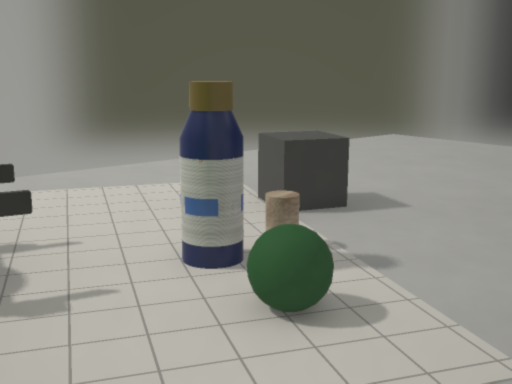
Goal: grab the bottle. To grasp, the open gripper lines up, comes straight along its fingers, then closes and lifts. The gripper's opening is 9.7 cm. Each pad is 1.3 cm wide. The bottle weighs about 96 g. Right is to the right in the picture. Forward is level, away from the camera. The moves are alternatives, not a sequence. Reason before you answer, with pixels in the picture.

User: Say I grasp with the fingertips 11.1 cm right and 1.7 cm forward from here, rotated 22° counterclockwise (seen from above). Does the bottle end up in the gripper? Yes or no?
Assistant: Open fingertips: [151, 173] and [253, 191]
Their height above the table: 5.2 cm
Way in: clear.
The fingers overlap it by 2.0 cm from their tips.
Width at the pads: 4.0 cm
Once gripped, the pads press on it about 10° from head-on.
Weight: about 96 g
Center of mass: [212, 182]
The pads can hold that.
Answer: Yes

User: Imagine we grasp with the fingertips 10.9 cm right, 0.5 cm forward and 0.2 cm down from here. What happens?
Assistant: Open fingertips: [168, 175] and [223, 203]
Their height above the table: 5.0 cm
Way in: clear.
The fingers overlap it by 0.8 cm from their tips.
They meet a corner or a slope.
That's too steep for friction to hold.
Answer: It slips out as the fingers close.
